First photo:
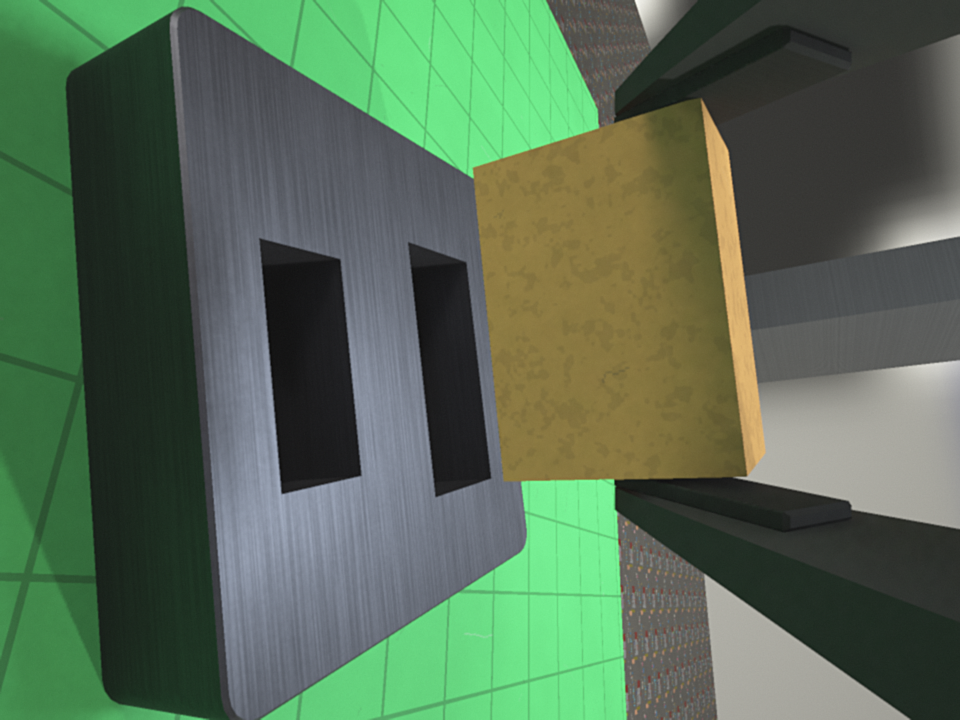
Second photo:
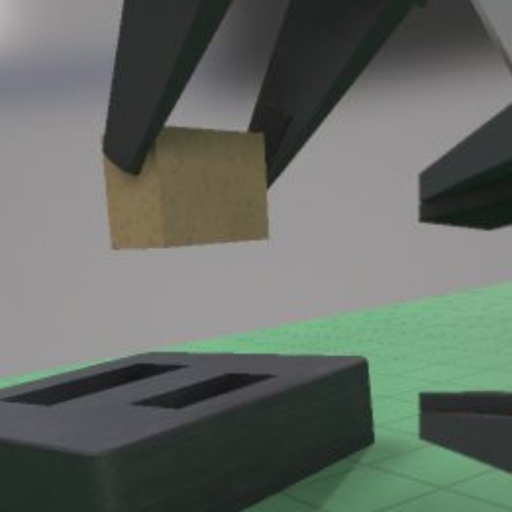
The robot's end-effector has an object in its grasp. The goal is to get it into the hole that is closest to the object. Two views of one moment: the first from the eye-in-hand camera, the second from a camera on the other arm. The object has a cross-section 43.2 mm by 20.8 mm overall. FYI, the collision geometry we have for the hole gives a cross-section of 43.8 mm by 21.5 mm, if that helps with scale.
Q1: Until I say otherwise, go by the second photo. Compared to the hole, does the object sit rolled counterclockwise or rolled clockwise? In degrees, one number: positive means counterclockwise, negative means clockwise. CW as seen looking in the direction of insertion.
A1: 1

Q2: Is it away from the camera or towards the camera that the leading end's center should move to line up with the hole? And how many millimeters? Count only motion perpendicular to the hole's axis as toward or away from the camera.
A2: Away, 1.6 mm

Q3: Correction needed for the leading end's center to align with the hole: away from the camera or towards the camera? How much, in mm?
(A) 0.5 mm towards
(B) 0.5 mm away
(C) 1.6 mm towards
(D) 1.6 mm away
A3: D
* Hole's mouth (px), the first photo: (313, 365)
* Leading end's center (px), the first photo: (521, 326)
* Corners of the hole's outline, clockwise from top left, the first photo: (259, 238), (340, 258), (361, 475), (281, 494)
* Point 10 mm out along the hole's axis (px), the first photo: (356, 357)
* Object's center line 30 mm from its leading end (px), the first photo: (732, 292)
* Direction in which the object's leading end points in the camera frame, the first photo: [-0.86, 0.11, 0.49]
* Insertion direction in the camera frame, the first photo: [-0.88, 0.14, 0.45]
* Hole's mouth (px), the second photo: (206, 389)
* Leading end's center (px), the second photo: (193, 244)
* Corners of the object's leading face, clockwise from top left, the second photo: (111, 249), (218, 241), (269, 239), (163, 248)
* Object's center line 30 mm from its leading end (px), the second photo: (185, 135)
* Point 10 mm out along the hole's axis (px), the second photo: (202, 356)
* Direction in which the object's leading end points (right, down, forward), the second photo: [0.06, 0.98, 0.20]
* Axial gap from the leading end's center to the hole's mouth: 42.9 mm
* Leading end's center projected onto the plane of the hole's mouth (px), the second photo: (212, 389)
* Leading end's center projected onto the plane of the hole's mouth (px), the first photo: (305, 365)

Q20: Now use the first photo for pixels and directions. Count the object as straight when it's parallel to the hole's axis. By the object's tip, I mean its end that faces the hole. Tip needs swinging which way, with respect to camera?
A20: Toward the camera.

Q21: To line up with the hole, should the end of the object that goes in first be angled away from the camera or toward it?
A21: toward
